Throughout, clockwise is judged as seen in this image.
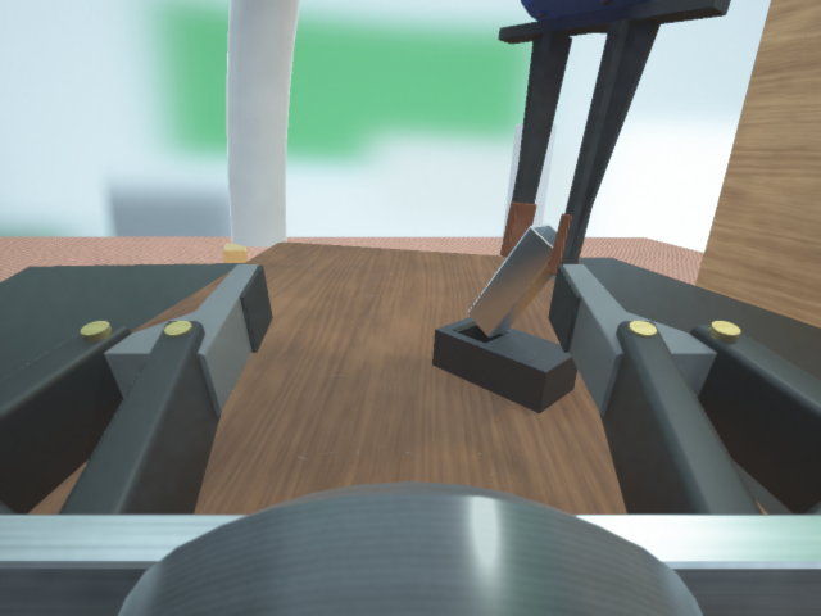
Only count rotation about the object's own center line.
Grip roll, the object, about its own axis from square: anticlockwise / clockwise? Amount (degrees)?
Anticlockwise, 15°
